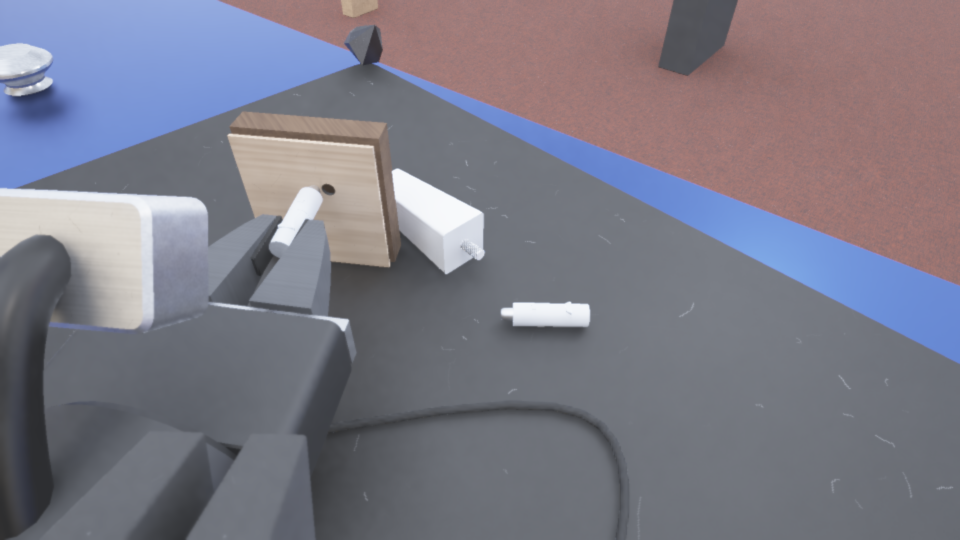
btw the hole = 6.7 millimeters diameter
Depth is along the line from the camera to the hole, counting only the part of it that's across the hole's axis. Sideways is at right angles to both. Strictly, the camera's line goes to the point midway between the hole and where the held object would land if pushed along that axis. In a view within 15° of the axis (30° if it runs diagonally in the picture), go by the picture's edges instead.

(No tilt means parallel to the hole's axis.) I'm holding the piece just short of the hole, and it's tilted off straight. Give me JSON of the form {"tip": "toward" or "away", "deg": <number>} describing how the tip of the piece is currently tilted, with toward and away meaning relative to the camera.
{"tip": "toward", "deg": 3}

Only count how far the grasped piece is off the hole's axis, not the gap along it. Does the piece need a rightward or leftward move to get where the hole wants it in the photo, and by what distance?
Rightward, 5.2 mm
